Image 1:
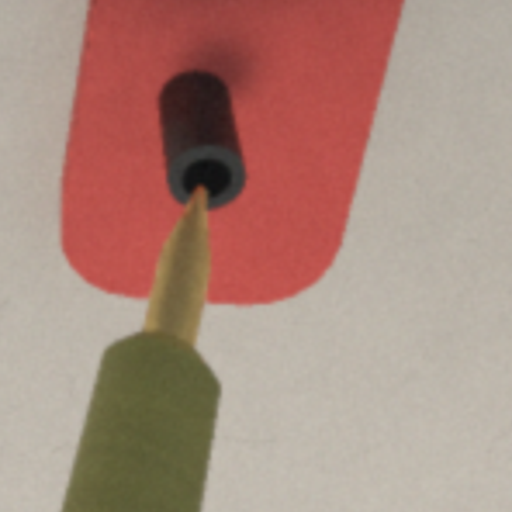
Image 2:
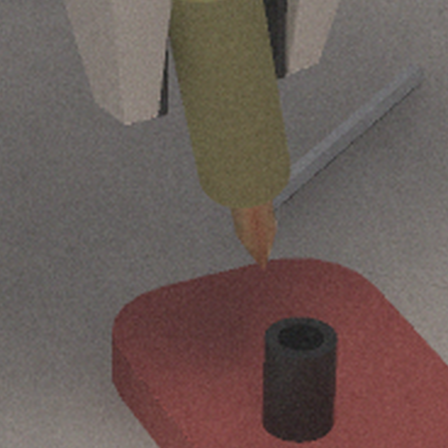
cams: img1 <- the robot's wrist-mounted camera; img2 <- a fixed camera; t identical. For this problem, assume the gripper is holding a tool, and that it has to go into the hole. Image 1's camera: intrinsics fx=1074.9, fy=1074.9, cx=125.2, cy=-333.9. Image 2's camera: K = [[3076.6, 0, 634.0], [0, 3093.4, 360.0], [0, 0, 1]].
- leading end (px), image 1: x=201, y=189
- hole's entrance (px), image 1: x=206, y=178
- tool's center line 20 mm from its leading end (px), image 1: x=161, y=371
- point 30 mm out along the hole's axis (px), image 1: x=245, y=414
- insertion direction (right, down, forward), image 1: [-0.05, -0.30, 0.95]
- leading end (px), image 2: x=263, y=266
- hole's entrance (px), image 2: x=301, y=337
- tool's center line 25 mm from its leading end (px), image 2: x=240, y=149
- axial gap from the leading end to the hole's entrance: 9 mm
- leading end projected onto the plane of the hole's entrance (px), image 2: x=261, y=318
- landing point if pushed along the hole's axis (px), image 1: x=192, y=135
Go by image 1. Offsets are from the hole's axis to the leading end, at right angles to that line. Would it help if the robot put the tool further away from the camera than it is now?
Yes
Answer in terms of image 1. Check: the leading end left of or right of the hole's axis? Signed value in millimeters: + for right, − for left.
-1
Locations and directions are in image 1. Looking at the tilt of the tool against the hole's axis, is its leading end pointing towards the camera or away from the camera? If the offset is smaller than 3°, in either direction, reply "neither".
towards
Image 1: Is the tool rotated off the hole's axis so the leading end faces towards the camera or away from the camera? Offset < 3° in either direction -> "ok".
towards
